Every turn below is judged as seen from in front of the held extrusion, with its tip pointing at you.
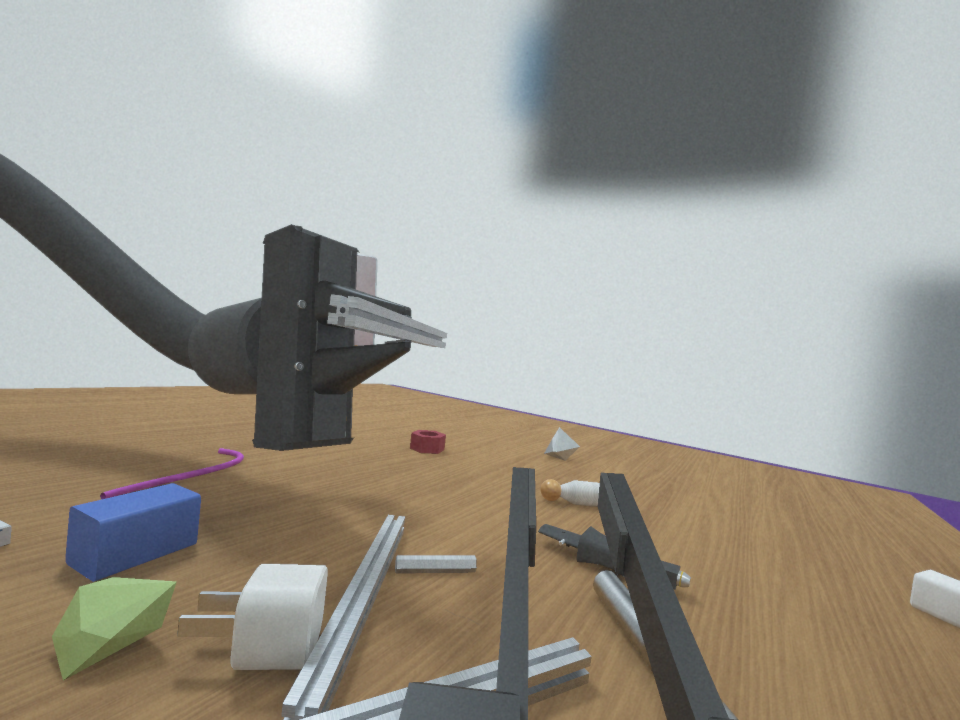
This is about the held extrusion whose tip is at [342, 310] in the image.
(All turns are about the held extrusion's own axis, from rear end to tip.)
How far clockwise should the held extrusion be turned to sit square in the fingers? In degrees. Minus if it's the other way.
-7
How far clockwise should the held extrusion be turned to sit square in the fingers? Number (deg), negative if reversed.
-7
